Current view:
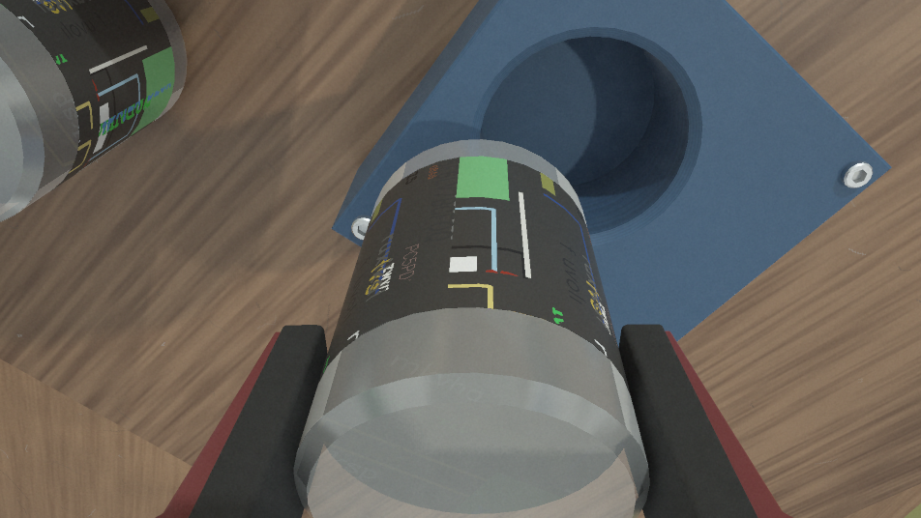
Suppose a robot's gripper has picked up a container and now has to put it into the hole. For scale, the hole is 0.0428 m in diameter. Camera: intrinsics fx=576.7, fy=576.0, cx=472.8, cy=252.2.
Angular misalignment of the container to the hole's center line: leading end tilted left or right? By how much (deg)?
right, 2°
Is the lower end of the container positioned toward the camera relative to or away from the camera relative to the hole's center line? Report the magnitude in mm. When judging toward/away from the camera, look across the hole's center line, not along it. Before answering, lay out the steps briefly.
Leading end at (478, 232), hole at (584, 148)
Gap along the axis ≈ 11.3 mm
Pushed straight in, it lands at (477, 206)
Its miss has a component of 34.7 px away from the camera
Scale that way ≈ 4.38 px/mm
Offset = 34.7 / 4.38 = 7.9 mm
So: away, 7.9 mm
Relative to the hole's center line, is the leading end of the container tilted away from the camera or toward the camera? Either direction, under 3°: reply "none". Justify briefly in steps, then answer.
Leading end at (478, 232)
50 mm back along its center line: (472, 448)
If it were straight, that would be at (479, 429)
The difference has a component of 18.7 px away from the camera
At about 5.63 px/mm, that's 18.7 / 5.63 = 3.3 mm
Its rear end leans asin(3.3 / 50) = 4° that way, so its leading end points toward the camera
So: toward
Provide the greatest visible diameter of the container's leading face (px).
190 px
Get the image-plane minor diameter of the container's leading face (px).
158 px
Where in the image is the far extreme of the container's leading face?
(497, 302)
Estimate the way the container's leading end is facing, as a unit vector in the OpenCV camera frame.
[0.02, -0.58, 0.82]
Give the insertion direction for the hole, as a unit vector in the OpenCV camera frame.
[0.00, -0.52, 0.86]
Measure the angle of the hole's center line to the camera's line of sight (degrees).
23°
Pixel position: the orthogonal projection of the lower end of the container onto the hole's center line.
(594, 171)
